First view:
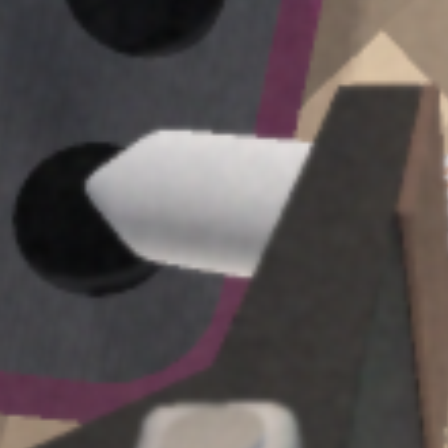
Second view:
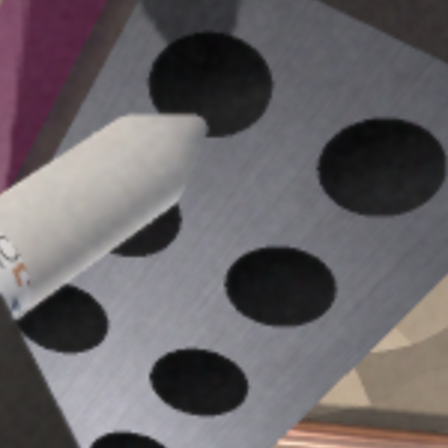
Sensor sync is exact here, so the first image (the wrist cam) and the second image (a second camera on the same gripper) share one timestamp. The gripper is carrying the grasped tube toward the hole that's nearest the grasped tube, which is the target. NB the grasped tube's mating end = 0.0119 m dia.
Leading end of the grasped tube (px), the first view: (100, 187)
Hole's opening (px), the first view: (97, 220)
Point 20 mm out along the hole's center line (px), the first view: (123, 248)
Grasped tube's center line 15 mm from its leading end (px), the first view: (200, 200)
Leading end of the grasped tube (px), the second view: (196, 126)
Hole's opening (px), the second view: (209, 86)
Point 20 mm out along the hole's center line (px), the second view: (181, 190)
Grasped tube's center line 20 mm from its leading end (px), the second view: (92, 198)
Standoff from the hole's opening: 0.3 cm
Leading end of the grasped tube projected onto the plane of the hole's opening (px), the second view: (201, 110)
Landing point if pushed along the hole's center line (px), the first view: (96, 183)

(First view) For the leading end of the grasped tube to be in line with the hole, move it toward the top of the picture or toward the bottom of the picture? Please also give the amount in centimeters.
0.3 cm down

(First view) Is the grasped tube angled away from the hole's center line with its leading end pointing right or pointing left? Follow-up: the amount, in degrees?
27° left

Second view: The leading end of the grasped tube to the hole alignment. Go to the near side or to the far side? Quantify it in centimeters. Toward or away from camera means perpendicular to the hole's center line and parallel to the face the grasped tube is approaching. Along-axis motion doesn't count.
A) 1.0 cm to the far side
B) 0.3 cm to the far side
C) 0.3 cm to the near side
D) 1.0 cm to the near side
C

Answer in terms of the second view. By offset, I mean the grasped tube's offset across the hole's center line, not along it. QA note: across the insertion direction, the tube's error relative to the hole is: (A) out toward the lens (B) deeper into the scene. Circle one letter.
B
